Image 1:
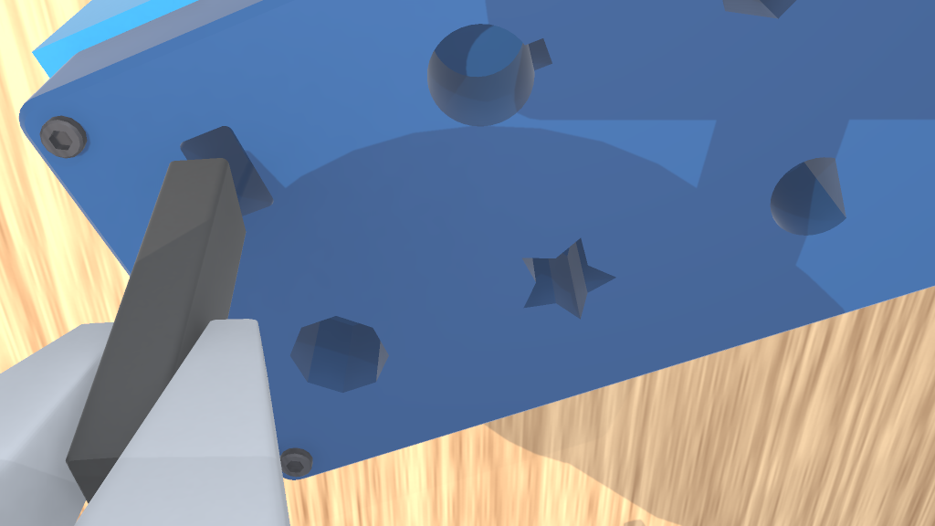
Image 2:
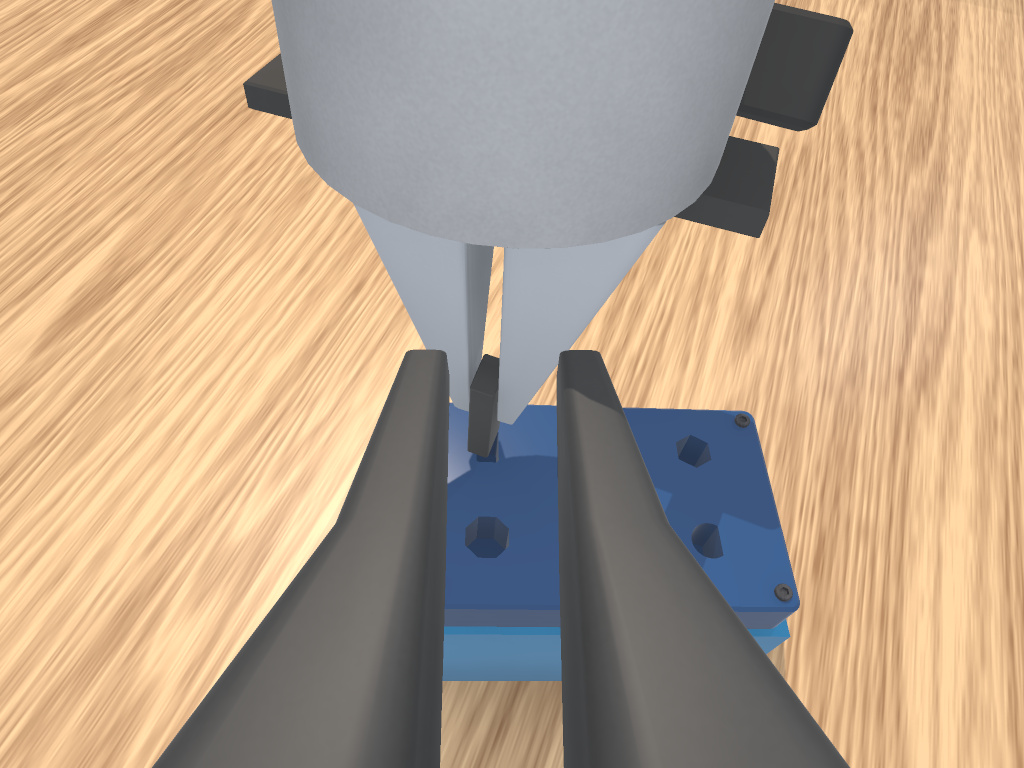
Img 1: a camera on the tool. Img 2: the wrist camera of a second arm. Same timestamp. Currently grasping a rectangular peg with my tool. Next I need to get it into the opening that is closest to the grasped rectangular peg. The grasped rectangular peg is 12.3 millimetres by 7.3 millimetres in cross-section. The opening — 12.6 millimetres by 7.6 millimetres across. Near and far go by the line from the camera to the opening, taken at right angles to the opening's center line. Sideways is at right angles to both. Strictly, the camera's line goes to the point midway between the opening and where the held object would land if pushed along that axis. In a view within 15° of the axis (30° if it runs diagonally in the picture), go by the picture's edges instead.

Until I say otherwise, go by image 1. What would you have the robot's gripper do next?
Swing the rectangular peg's rear end 6° left and 5° towards the camera, pivoting on its tip. Twist it 20° counterclockwise, as seen from its rear end. Move the rectangular peg 0.001 m right and 0.001 m towards the camera. Then guide it straight in.
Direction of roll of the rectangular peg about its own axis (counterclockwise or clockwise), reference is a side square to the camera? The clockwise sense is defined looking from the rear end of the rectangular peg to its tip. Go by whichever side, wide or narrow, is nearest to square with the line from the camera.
Counterclockwise
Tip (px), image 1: (209, 198)
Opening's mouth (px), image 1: (227, 174)
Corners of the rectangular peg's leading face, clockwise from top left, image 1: (167, 159), (227, 156), (247, 234), (191, 238)
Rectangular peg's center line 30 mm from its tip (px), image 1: (161, 373)
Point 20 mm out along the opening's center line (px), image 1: (190, 256)
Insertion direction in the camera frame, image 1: [-0.02, -0.55, 0.84]
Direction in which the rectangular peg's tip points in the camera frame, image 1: [-0.06, -0.65, 0.76]
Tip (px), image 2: (483, 438)
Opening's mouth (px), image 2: (487, 445)
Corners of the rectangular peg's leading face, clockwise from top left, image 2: (479, 419), (499, 426), (487, 458), (466, 451)
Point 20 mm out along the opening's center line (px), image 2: (490, 413)
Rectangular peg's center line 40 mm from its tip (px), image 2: (488, 383)
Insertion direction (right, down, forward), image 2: [-0.07, 0.57, 0.82]
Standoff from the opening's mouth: 0.005 m
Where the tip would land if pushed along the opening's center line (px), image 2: (482, 446)
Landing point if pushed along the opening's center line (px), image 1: (217, 180)
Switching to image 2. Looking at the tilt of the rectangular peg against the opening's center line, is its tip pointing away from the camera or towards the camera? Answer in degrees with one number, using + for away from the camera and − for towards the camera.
8
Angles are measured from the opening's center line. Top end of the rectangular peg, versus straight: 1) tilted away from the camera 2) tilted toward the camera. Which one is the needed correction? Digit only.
1
